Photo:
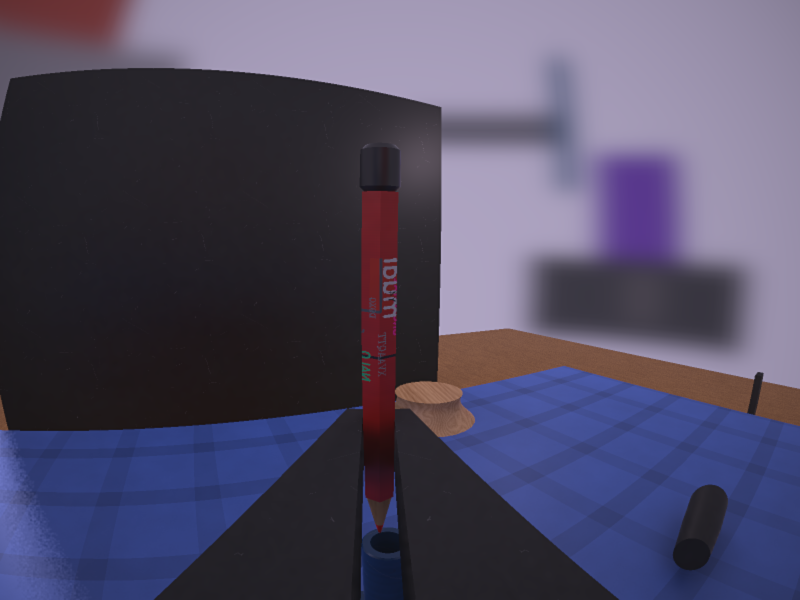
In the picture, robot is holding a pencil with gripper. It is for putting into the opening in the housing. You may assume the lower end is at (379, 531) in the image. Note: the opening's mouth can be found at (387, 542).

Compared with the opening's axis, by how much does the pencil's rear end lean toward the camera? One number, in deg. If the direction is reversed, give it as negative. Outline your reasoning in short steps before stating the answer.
If it were straight, the pencil would be seen about 50° from end-on
It's seen about 44° from end-on
Its rear end leans 50 - 44 = 6° toward the camera, so its lower end points away from the camera
=> +6

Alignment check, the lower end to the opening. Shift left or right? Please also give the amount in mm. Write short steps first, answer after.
Lower end at (379, 531), opening at (387, 542)
Gap along the axis ≈ 6.1 mm
Pushed straight in, it lands at (379, 548)
Its miss has a component of 7.9 px left
Scale that way ≈ 3.75 px/mm
Offset = 7.9 / 3.75 = 2.1 mm
=> right, 2.1 mm

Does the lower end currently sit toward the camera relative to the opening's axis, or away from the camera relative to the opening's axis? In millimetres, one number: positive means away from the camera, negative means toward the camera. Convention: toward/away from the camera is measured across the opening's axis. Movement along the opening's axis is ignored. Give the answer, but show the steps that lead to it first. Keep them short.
Lower end at (379, 531), opening at (387, 542)
Gap along the axis ≈ 6.1 mm
Pushed straight in, it lands at (379, 548)
Its miss has a component of 6.2 px toward the camera
Scale that way ≈ 2.33 px/mm
Offset = 6.2 / 2.33 = 2.7 mm
=> -2.7

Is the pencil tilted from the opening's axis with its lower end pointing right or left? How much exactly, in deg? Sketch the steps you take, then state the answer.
Lower end at (379, 531)
50 mm back along its center line: (378, 352)
If it were straight, that would be at (379, 345)
The difference has a component of 0.3 px left
At about 4.83 px/mm, that's 0.3 / 4.83 = 0.1 mm
Its rear end leans asin(0.1 / 50) = 0° that way
=> 0°
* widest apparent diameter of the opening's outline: 35 px
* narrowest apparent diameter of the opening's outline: 22 px
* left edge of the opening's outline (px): (370, 542)
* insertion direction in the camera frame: [-0.02, 1.00, 0.09]
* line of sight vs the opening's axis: 49°
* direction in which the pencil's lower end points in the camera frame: [-0.02, 0.98, 0.20]
